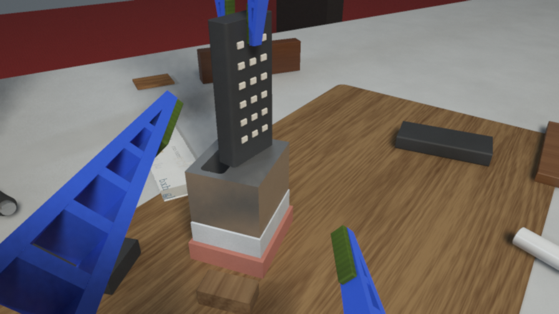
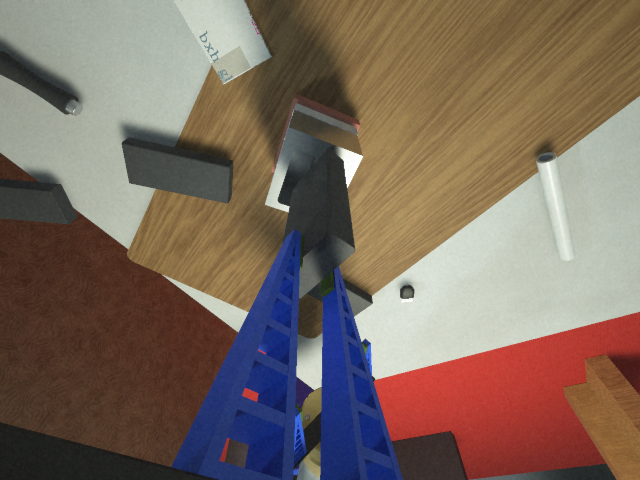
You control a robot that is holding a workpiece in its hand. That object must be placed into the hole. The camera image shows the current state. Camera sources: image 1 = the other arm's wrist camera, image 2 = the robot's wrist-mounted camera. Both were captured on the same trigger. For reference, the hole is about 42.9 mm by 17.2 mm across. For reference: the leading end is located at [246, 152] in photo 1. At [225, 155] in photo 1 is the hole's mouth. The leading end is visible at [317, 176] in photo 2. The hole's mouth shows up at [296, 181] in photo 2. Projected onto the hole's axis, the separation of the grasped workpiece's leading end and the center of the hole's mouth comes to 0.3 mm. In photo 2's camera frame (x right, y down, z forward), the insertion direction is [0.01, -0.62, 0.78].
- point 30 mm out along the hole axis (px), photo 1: [222, 115]
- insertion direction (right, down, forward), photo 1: [0.00, 0.85, 0.53]
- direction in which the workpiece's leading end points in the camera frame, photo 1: [0.00, 0.85, 0.52]
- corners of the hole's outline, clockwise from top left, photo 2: [294, 148], [319, 157], [298, 209], [276, 202]
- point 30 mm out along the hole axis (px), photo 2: [293, 203]
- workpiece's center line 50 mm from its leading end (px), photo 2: [315, 217]
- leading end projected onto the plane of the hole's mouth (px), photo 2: [317, 176]
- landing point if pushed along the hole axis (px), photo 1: [246, 152]
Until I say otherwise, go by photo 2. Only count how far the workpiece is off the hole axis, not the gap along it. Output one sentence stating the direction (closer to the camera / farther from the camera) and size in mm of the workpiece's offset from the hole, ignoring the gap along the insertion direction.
The workpiece is 5 mm closer to the camera.
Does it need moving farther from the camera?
Yes.
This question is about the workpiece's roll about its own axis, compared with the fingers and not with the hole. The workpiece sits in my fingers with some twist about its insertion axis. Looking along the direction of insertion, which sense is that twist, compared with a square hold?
Counterclockwise
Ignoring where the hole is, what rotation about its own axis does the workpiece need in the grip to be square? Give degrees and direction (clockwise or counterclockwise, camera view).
4.9° clockwise
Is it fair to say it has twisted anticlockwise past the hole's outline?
No
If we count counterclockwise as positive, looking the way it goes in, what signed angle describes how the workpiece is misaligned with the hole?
-17.8°
